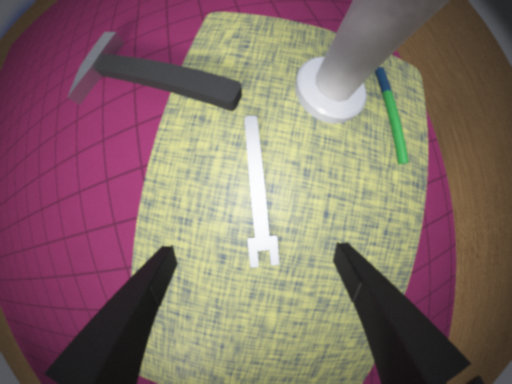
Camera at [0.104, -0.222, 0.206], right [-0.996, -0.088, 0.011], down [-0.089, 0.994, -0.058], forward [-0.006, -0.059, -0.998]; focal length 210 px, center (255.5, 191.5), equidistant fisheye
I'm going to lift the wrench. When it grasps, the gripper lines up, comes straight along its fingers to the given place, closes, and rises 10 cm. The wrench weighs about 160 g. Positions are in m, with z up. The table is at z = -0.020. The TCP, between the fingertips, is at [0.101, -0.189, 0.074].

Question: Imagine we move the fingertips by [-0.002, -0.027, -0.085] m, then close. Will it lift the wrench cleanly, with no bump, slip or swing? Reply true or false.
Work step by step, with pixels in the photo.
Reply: Open fingertips: [207, 210] and [308, 208]
Their height above the table: 0.010 m
Way in: clear.
The fingers overlap it by 0.002 m from their tips.
Width at the pads: 0.013 m
Once gripped, the pads press on it about 5° from head-on.
Weight: about 160 g
Center of mass: [258, 196]
The pads can hold that.
Answer: true

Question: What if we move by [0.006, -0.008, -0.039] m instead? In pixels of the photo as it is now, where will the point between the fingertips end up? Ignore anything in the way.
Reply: [248, 234]

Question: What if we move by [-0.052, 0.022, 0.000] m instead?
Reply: [327, 289]
